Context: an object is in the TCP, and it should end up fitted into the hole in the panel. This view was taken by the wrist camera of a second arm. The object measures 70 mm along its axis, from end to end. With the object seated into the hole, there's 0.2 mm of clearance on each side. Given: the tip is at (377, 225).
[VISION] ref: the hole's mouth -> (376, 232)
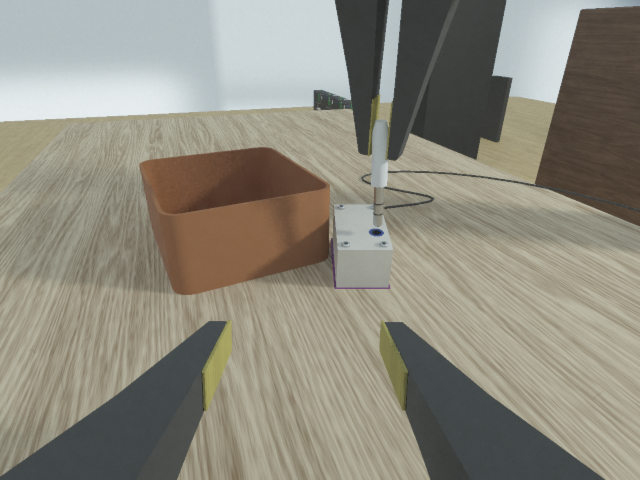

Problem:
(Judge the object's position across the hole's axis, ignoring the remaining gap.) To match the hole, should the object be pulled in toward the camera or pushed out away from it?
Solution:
Pushed out
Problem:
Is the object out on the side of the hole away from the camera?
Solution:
No
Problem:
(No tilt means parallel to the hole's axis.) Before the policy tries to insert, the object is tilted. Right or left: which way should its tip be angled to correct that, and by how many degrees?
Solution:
Left, 3 degrees
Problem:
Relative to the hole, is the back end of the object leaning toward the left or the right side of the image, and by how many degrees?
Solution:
Toward the left side, 3 degrees
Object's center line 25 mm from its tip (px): (378, 191)
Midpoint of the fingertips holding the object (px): (380, 155)
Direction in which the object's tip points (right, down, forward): [0.05, 0.85, 0.53]
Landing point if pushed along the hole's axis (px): (376, 235)
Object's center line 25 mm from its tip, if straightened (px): (381, 191)
